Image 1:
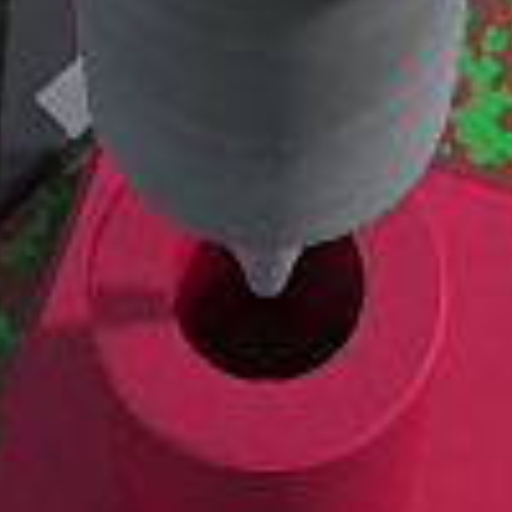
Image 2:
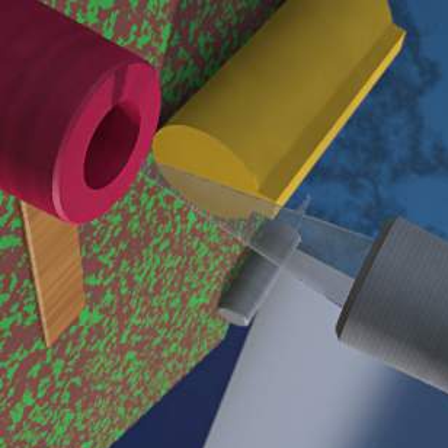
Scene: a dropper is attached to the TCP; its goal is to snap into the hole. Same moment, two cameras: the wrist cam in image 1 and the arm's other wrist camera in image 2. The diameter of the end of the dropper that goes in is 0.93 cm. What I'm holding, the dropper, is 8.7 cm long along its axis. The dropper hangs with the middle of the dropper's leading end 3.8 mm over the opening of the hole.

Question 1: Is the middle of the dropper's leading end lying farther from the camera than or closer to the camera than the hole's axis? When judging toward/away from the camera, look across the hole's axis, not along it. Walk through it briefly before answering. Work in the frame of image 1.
Image 1: leading end at (266, 278), hole at (267, 282)
Image 2: leading end at (142, 165), hole at (113, 145)
Let g be the gap along the axis, d the offset away from image 1's camera, and s the offset to the right in image 1
s ≈ 0.0 mm
In image 1 it looks 0.2 mm out along the axis: 0.3 g + 0.95 d = 0.2
In image 2 it looks 3.2 mm out along the axis: 0.93 g + 0.31 d + 0.18 s = 3.2
Solving: g = 3.8 mm, d = -1.0 mm
So: Closer

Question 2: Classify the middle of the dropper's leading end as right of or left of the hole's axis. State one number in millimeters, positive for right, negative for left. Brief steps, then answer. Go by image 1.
Leading end at (266, 278), hole at (267, 282)
Gap along the axis ≈ 3.8 mm
Pushed straight in, it lands at (266, 300)
Its miss has a component of 0.7 px left
Scale that way ≈ 18.36 px/mm
Offset = 0.7 / 18.36 = 0.0 mm
So: 0.0

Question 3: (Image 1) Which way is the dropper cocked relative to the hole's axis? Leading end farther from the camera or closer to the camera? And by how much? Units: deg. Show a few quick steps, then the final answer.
If it were straight, the dropper would be seen about 17° from end-on
It's seen about 20° from end-on
Its tail end leans 20 - 17 = 3° farther from the camera, so its leading end points closer to the camera
So: Closer, 3°
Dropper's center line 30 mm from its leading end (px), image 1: (269, 40)
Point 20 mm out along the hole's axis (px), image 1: (269, 154)
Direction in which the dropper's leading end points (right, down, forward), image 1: [-0.02, 0.57, 0.82]
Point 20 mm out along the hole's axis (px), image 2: (286, 236)
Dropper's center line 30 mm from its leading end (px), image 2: (395, 292)
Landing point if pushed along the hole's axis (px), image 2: (108, 147)
